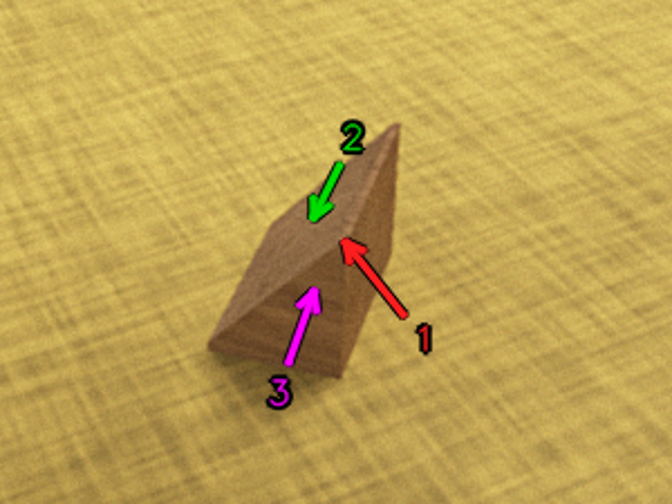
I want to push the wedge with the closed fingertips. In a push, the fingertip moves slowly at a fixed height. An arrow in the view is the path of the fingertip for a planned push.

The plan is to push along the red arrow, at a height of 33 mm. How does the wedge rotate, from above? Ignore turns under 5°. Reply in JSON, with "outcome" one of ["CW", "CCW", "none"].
{"outcome": "CW"}
